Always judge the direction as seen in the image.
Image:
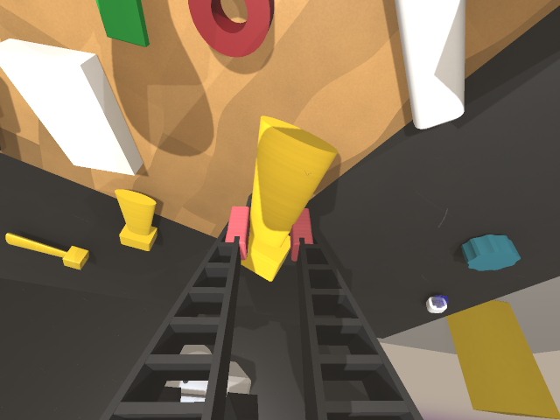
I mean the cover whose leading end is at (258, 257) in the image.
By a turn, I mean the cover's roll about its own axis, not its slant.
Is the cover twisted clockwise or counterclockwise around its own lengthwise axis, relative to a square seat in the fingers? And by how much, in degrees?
27° clockwise
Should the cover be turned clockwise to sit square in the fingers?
no
